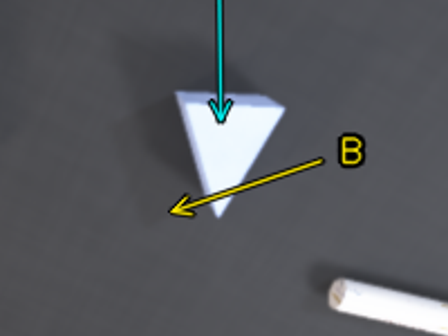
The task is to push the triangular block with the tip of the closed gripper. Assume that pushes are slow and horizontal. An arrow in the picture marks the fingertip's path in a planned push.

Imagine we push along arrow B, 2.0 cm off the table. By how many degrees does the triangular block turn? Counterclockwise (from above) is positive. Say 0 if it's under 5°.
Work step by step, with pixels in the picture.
The push goes from (321, 161) to (172, 211).
In the picture, it goes mostly left.
The center of mass is at (222, 137).
The push's line passes below the center of mass.
Pushing left, below the center of mass, turns it clockwise.
Answer: -32
